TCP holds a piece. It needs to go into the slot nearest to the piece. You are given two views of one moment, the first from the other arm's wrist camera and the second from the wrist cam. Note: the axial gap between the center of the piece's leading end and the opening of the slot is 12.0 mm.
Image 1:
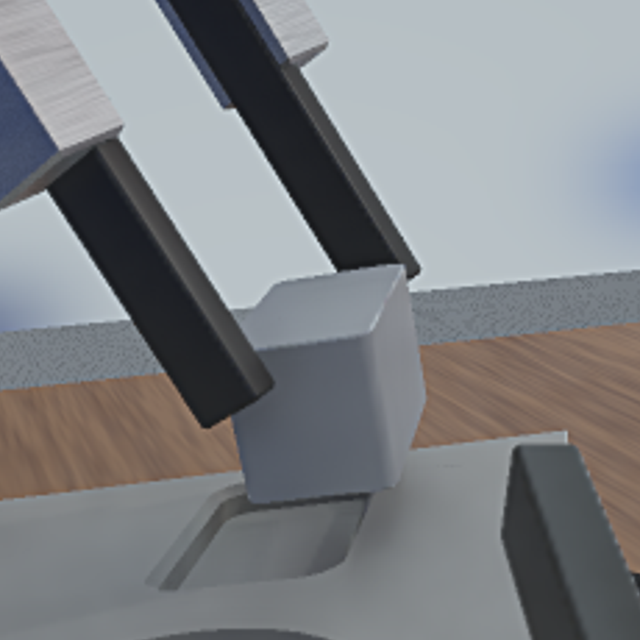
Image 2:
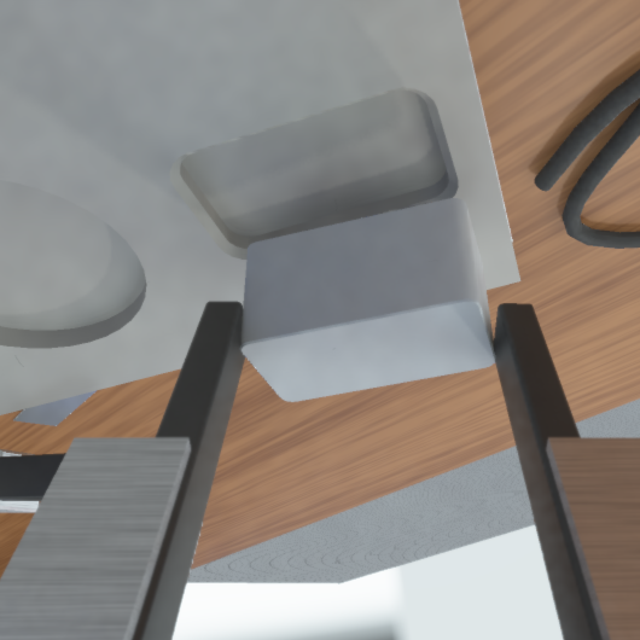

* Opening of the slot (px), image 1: [271, 524]
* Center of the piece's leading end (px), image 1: [343, 446]
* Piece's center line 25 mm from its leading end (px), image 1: [320, 321]
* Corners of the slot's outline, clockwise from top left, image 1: [224, 486], [376, 468], [330, 570], [147, 589]
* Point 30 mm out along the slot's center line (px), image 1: [241, 374]
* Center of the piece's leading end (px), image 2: [368, 257]
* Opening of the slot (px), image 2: [319, 183]
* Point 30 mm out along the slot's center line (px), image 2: [326, 283]
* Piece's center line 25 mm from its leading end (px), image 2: [371, 344]
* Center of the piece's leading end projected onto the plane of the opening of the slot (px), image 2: [363, 220]
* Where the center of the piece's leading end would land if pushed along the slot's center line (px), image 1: [354, 505]
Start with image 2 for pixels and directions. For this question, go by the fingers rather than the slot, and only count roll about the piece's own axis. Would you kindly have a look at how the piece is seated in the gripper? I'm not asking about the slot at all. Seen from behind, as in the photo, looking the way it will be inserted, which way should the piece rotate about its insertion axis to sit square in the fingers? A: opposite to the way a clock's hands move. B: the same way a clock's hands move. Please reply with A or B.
B
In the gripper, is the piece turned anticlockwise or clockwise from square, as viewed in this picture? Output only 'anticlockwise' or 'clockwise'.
anticlockwise
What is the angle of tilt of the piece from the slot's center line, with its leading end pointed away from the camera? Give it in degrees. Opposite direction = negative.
-1.1
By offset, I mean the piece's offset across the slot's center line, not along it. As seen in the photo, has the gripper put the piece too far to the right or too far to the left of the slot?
It has put it too far to the right.
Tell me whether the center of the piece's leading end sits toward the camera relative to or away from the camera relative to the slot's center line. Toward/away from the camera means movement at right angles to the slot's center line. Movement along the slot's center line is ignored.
Away
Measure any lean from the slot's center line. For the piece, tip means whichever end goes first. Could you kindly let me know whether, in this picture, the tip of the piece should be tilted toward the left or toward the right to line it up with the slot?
The tip should be tilted toward the left.
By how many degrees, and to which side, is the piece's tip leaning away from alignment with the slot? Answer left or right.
3.3 degrees, right
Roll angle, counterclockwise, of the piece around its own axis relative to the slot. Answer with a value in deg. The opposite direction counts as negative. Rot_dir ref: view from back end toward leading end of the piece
-0.7
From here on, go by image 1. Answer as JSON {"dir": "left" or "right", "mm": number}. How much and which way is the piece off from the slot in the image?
{"dir": "right", "mm": 16.6}
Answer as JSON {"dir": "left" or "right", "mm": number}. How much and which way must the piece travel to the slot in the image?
{"dir": "left", "mm": 16.6}
